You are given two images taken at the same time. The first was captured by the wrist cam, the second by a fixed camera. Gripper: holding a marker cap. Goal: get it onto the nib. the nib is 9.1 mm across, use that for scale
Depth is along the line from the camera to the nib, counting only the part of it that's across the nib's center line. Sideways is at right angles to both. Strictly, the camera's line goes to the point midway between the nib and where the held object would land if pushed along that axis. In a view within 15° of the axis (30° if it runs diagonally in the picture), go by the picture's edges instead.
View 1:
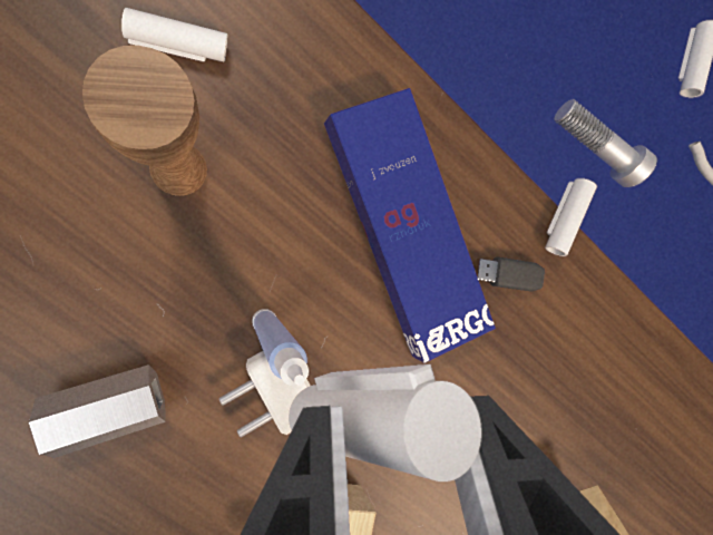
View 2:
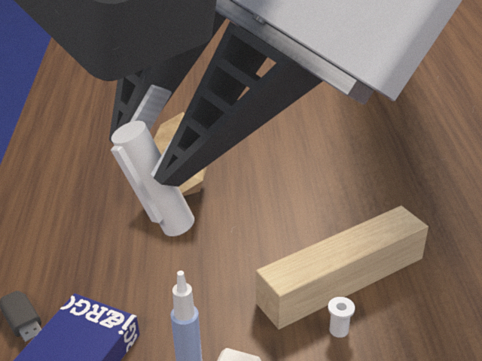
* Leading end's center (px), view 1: [316, 415]
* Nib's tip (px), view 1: [299, 380]
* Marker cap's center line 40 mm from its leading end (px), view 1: [418, 427]
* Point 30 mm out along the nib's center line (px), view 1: [319, 414]
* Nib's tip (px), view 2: [180, 273]
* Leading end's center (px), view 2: [179, 224]
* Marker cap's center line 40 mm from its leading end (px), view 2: [136, 145]
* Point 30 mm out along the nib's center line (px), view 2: [175, 217]
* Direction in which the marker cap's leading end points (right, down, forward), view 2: [0.34, 0.75, 0.57]
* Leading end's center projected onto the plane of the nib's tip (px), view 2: [183, 270]
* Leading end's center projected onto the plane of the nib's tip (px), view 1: [300, 386]
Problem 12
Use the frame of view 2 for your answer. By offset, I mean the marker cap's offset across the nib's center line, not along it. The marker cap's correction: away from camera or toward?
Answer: Toward the camera.
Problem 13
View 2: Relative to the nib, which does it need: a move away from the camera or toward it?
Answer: toward
